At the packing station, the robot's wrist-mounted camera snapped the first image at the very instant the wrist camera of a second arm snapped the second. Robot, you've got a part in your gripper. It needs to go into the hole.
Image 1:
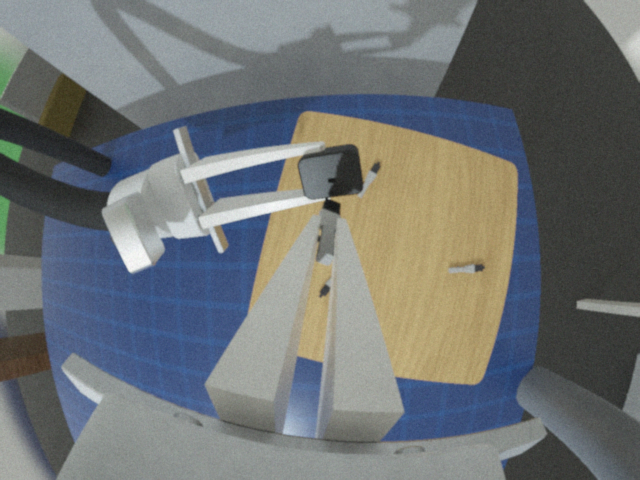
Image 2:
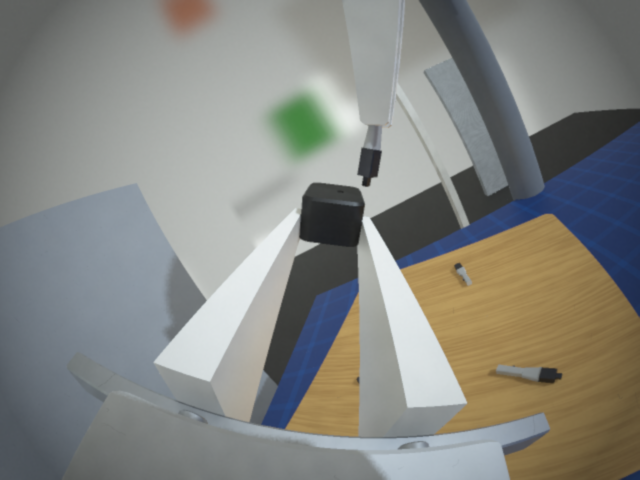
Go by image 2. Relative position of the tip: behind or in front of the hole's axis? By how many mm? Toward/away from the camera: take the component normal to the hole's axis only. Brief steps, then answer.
Image 2: tip at [365, 186], hole at [340, 191]
Image 1: tip at [331, 201], hole at [331, 180]
Let g be the gap along the axis, d the offset away from image 2's camera, and s the offset to the right in image 2
s ≈ 12.2 mm
In image 2 it looks 4.3 mm out along the axis: 0.98 g + 0.21 d - 0.01 s = 4.3
In image 1 it looks 3.0 mm across the axis (right is positive): 0.95 d + 0.32 s = 3.0
Solving: g = 4.7 mm, d = -1.0 mm
Answer: 1.0 mm in front

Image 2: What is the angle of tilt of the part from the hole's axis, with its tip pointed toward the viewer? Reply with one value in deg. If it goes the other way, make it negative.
1

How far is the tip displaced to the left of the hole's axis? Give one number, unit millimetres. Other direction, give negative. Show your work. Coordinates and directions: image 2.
Tip at [365, 186], hole at [340, 191]
Gap along the axis ≈ 4.7 mm
Pushed straight in, it lands at [364, 195]
Its miss has a component of 24.3 px to the right
Scale that way ≈ 1.99 px/mm
Offset = 24.3 / 1.99 = 12.2 mm
Answer: -12.2
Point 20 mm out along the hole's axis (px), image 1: [329, 192]
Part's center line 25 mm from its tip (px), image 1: [329, 221]
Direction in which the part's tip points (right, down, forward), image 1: [0.09, -0.55, 0.83]
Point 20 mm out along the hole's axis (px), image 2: [345, 152]
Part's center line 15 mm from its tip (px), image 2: [370, 156]
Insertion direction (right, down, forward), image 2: [-0.10, 0.91, 0.40]
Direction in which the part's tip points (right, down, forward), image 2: [-0.13, 0.91, 0.38]
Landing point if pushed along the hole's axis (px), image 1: [332, 198]

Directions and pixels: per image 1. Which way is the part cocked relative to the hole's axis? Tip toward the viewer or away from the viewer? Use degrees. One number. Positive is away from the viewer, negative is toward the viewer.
-1
